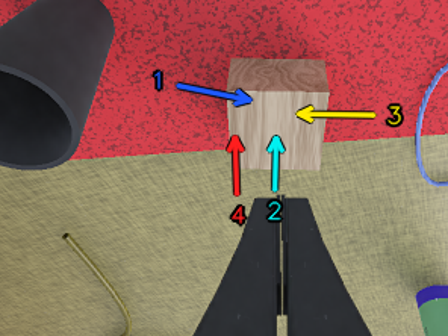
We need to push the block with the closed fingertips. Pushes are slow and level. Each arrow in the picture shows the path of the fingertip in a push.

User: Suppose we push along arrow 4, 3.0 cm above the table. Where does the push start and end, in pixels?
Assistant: From [236, 193] to [235, 137]

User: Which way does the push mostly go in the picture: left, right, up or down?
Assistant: up

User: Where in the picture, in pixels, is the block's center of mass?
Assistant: [276, 115]

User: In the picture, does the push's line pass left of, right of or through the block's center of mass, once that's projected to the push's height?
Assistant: Left of it

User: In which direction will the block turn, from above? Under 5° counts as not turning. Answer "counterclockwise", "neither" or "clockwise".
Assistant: clockwise
